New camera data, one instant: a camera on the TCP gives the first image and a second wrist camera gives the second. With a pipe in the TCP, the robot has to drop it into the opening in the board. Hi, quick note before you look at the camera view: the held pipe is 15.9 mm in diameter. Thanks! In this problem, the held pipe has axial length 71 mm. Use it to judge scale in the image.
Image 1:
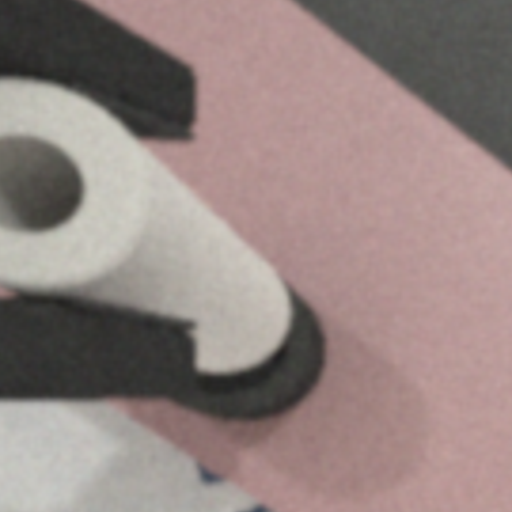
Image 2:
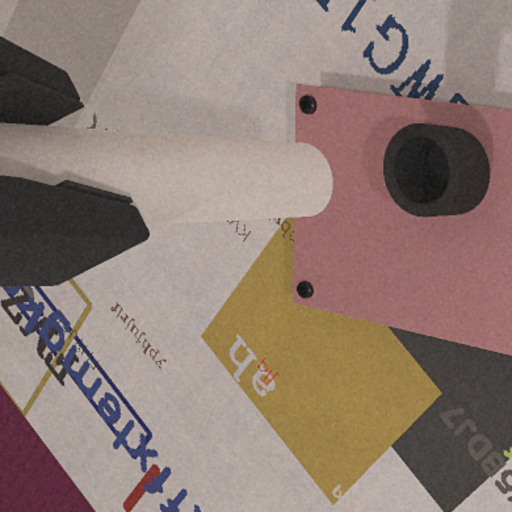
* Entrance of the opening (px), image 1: (220, 335)
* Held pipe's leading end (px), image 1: (215, 307)
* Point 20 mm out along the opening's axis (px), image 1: (190, 318)
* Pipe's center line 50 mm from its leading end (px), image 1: (103, 234)
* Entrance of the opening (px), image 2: (419, 170)
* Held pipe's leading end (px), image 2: (303, 179)
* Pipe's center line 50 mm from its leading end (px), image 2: (72, 178)
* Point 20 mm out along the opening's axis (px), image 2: (368, 169)
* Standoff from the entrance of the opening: 35 mm
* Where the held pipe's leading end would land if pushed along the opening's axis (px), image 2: (404, 180)
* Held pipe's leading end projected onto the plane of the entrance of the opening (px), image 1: (264, 338)
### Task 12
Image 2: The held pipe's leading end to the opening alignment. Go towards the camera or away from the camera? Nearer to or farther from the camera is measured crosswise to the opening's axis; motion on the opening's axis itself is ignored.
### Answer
Towards
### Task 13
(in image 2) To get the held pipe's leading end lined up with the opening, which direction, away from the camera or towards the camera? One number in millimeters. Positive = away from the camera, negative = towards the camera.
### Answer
-5
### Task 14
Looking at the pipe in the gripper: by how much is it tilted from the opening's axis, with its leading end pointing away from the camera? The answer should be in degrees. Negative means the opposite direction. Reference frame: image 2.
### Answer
0
